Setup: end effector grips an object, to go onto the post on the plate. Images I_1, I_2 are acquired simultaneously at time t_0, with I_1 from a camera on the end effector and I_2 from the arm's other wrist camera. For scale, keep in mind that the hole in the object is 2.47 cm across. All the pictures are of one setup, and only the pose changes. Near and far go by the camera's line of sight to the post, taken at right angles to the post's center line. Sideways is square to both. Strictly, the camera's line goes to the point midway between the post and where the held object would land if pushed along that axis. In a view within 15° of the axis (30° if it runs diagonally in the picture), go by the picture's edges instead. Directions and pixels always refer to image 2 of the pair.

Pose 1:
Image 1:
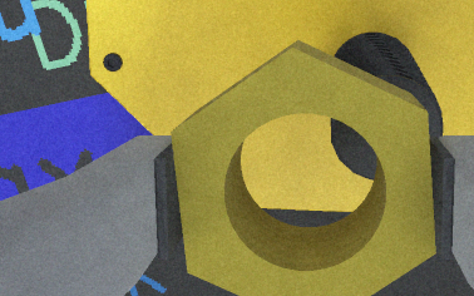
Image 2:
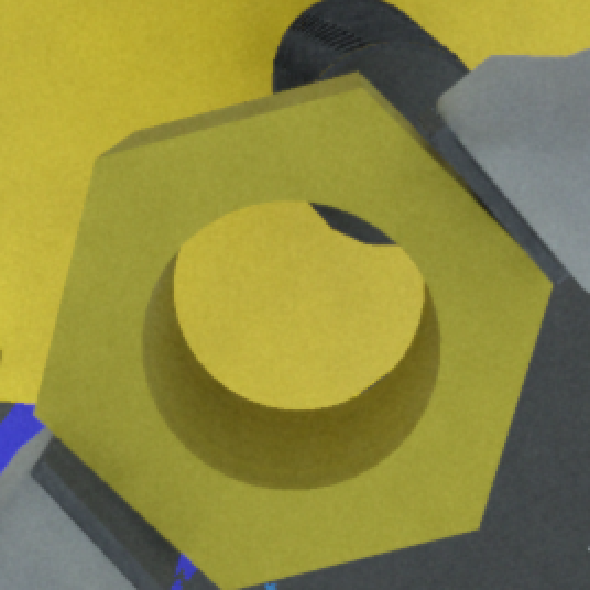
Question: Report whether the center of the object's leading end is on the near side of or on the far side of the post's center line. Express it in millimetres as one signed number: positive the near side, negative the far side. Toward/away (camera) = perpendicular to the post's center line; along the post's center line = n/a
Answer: -6

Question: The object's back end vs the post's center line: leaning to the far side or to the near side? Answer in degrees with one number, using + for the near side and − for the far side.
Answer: 8

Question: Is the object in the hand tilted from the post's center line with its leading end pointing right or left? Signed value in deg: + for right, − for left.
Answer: 3
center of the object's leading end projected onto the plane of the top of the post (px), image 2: (289,239)
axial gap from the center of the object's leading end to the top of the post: 17 mm

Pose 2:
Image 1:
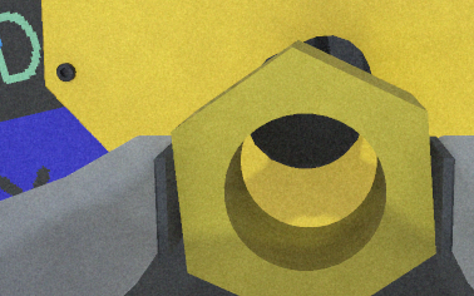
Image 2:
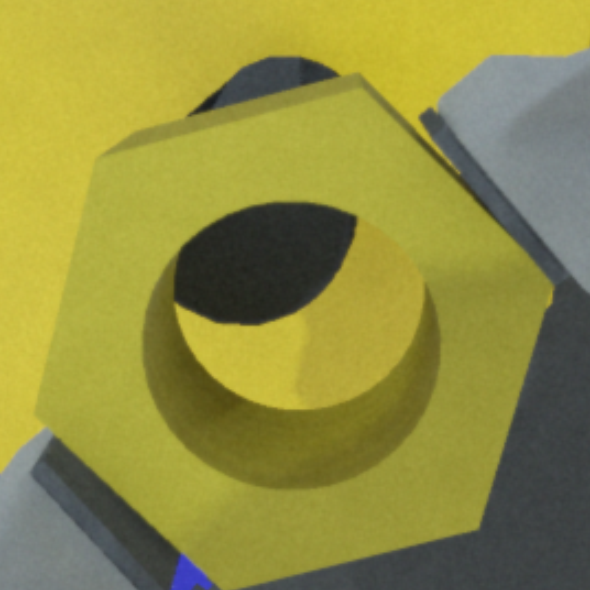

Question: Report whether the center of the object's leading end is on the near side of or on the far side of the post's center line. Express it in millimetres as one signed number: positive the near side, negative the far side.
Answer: -2

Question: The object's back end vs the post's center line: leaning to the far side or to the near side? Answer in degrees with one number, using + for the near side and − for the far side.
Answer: 5

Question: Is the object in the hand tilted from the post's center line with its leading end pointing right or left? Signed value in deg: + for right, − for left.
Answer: -2
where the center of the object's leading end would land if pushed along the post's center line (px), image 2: (305,270)
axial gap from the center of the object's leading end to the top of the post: 7 mm

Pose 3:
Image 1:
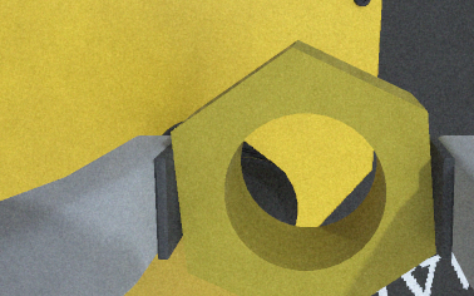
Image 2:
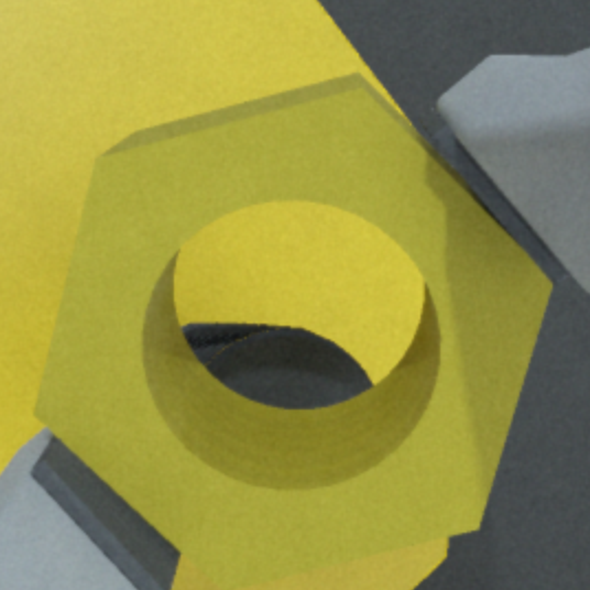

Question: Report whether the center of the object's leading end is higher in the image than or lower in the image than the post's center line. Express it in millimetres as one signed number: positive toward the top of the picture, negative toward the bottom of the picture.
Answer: 16

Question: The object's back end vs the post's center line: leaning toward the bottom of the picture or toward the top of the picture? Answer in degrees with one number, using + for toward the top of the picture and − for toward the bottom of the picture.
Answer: -14

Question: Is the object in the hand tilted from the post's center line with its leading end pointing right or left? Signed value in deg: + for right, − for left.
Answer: 16
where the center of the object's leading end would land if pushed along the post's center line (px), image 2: (269,291)
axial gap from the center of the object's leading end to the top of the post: 12 mm
